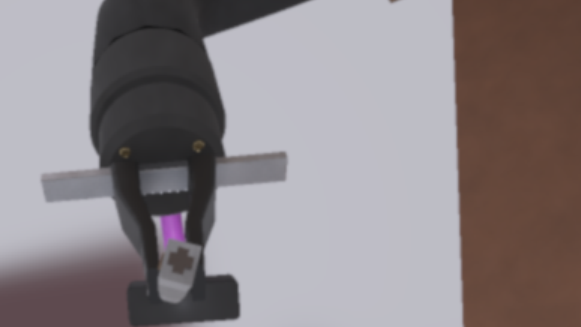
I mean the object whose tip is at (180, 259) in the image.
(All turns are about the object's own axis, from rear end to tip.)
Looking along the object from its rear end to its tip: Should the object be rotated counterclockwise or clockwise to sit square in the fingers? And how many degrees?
clockwise, 19°
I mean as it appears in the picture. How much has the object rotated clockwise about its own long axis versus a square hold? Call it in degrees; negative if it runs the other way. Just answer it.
19
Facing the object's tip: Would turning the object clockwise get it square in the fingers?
no
